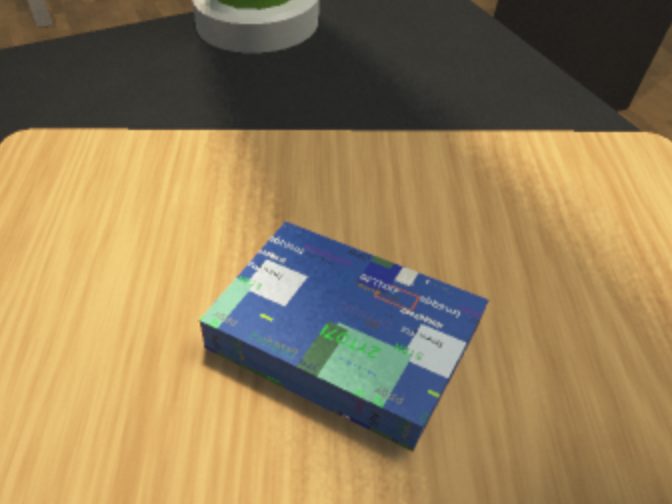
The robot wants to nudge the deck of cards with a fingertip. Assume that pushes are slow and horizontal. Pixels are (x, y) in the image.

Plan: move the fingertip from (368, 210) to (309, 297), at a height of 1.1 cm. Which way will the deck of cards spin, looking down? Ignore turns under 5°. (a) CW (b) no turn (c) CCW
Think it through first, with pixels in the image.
In the image, it goes mostly down.
The center of mass is at (342, 324).
The push's line passes left of the center of mass.
Pushing down, left of the center of mass, turns it counterclockwise.
Answer: c
